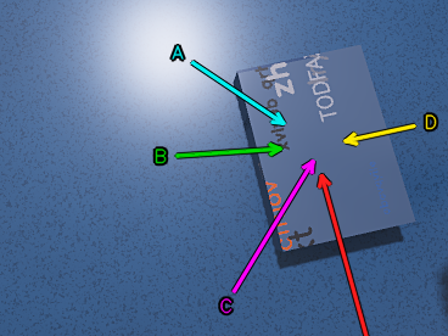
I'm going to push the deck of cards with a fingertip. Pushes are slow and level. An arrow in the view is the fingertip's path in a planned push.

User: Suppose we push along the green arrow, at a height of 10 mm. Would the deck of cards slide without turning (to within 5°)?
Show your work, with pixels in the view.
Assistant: The push goes from (177, 155) to (280, 148).
In the view, it goes mostly right.
The center of mass is at (317, 146).
The push's line passes through the center of mass.
Pushing right, through the center of mass, slides it with almost no turn.
Answer: Yes
